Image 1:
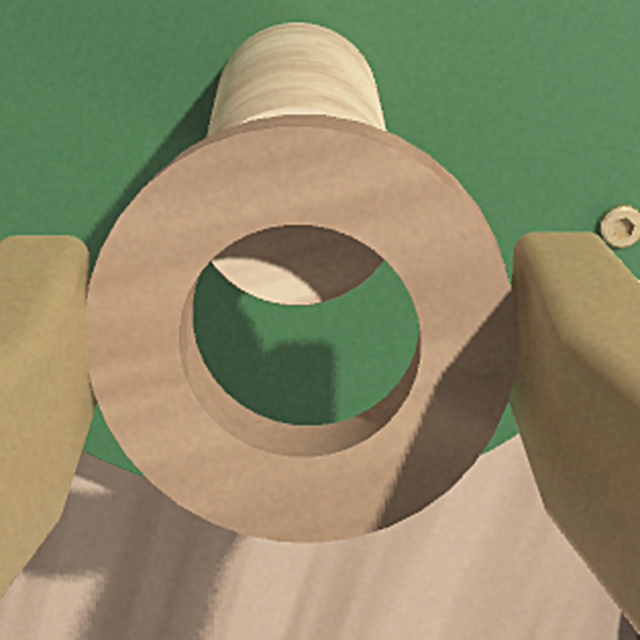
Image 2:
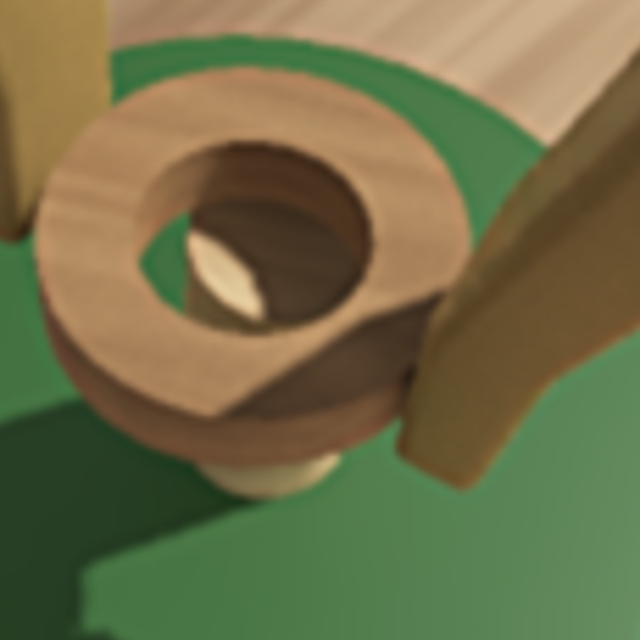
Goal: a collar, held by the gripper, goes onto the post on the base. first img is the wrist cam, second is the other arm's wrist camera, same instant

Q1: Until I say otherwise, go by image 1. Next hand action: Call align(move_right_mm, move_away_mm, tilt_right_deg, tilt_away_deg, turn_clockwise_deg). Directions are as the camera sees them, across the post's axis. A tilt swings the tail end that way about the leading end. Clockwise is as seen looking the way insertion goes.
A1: align(-0.6, -8.1, 4, 7, 0)
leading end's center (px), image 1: [305, 318]
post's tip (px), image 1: [297, 208]
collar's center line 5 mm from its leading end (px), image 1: [301, 336]
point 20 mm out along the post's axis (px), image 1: [297, 305]
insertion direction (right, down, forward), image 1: [-0.03, -0.38, 0.93]
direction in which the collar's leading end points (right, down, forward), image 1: [0.04, -0.27, 0.96]
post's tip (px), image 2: [290, 231]
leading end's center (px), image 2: [248, 291]
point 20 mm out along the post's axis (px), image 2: [311, 80]
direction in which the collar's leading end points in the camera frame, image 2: [-0.01, 0.43, 0.90]
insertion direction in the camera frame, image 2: [-0.01, 0.30, 0.95]
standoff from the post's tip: 3.2 mm
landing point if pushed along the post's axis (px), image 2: [246, 311]
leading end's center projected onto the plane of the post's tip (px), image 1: [305, 302]
